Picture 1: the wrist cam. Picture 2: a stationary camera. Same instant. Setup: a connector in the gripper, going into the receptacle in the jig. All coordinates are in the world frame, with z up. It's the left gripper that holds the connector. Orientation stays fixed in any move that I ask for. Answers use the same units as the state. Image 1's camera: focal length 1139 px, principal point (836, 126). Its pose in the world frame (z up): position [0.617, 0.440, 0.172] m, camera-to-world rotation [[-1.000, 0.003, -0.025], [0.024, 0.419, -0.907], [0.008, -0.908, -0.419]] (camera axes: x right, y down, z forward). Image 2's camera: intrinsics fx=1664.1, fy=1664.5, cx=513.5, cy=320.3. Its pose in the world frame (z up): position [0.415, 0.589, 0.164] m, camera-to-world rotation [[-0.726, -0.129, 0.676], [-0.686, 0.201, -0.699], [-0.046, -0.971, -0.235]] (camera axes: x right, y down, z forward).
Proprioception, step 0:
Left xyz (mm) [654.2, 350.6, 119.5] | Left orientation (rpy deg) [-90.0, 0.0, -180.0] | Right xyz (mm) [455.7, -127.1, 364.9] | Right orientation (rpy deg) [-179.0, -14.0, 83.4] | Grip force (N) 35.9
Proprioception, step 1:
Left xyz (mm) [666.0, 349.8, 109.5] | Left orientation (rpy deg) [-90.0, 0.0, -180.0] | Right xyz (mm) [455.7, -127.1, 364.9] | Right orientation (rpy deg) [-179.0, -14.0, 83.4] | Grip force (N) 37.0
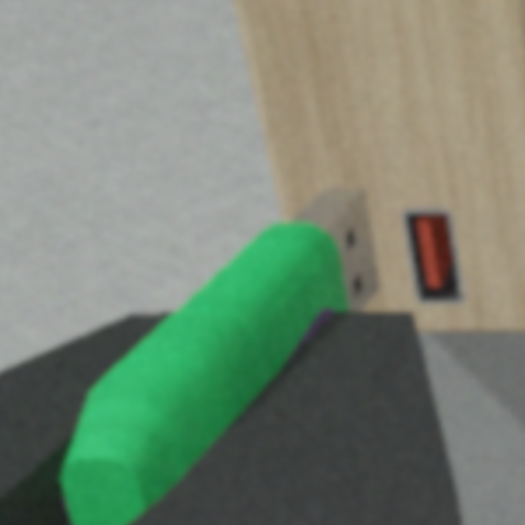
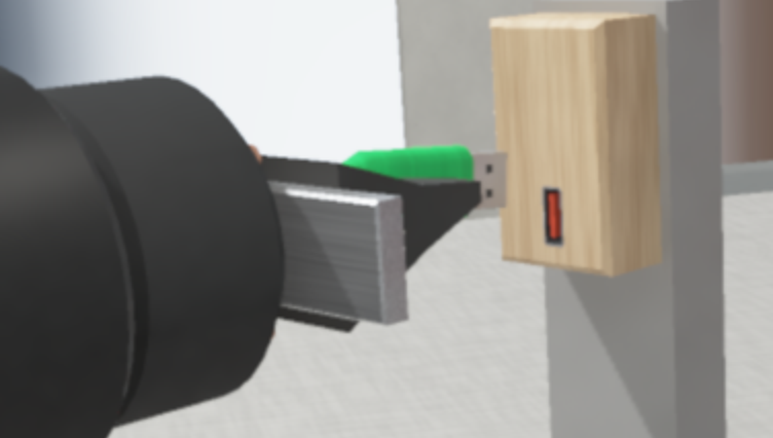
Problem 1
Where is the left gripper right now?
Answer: [666.0, 349.8, 109.5]
